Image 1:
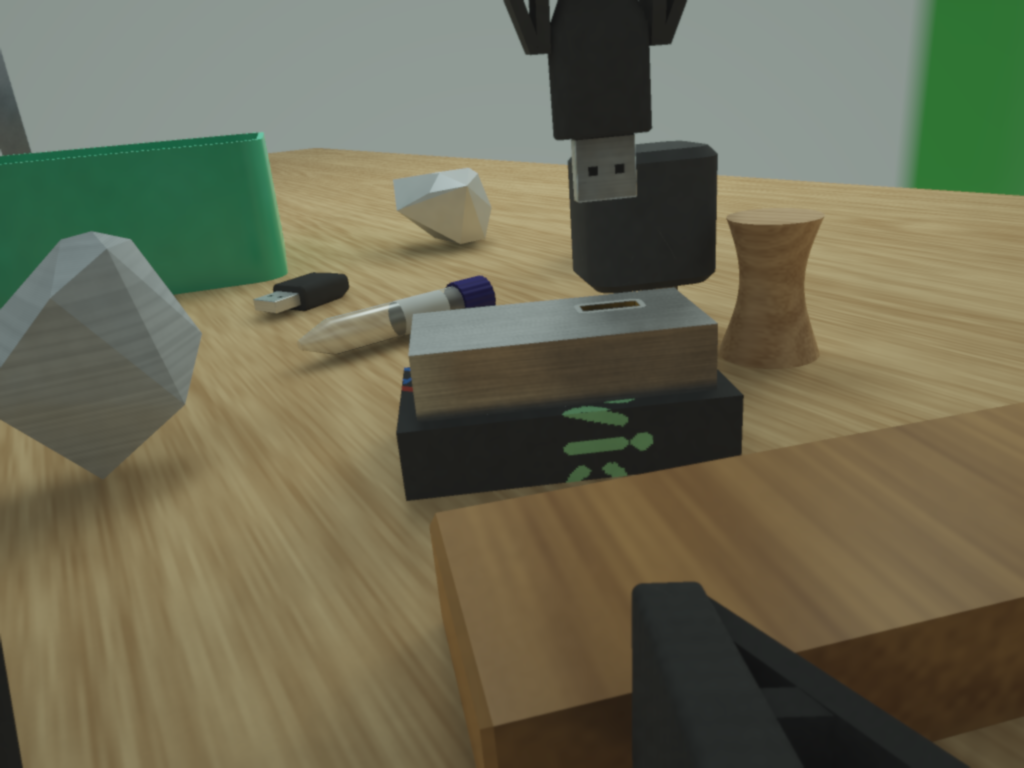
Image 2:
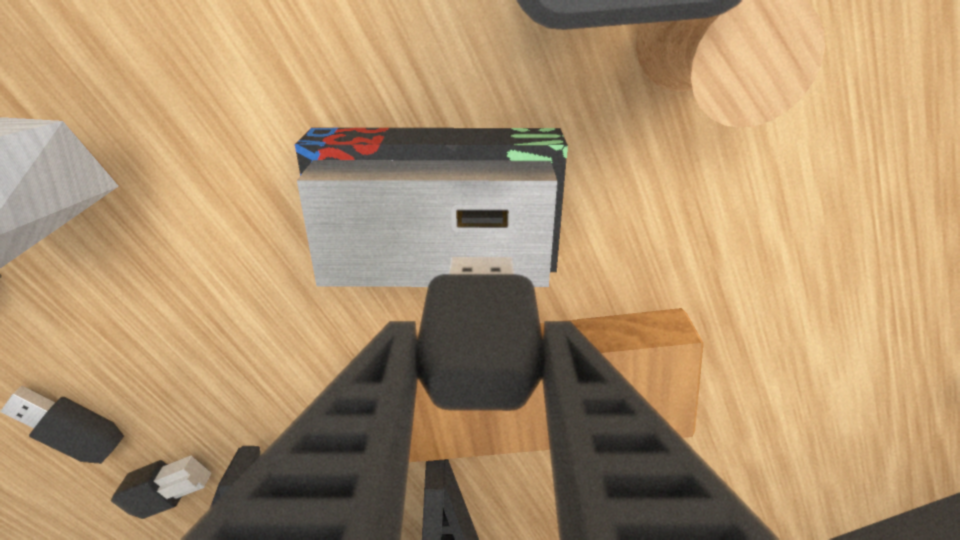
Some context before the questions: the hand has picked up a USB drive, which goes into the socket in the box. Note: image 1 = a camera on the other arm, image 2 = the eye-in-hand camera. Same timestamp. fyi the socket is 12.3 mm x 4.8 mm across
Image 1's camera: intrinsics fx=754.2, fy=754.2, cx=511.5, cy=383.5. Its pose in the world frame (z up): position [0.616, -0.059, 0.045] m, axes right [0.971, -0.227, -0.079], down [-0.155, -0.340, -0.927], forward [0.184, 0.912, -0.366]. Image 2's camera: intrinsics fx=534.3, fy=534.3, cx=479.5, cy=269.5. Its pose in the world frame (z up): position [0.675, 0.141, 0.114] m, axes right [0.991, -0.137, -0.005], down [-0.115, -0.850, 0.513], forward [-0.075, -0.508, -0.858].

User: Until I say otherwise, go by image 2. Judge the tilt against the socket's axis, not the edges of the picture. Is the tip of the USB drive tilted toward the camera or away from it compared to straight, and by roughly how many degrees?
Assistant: Away from the camera, 4°
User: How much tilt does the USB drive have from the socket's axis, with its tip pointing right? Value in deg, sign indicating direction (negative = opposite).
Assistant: 0
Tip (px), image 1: (605, 199)
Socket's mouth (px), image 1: (609, 306)
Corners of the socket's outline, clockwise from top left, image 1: (579, 306), (635, 300), (640, 306), (583, 312)
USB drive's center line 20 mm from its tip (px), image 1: (600, 92)
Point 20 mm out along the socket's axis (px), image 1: (606, 210)
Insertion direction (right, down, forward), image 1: [0.08, 0.93, 0.37]
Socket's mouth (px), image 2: (482, 218)
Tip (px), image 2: (481, 266)
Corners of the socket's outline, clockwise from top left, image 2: (456, 209), (508, 209), (508, 227), (456, 227)
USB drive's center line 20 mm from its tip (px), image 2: (480, 321)
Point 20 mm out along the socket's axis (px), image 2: (482, 261)
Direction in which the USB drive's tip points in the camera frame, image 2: [0.01, -0.46, 0.89]
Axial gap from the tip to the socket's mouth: 22.3 mm
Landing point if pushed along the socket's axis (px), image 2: (481, 218)
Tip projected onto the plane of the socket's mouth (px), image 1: (609, 306)
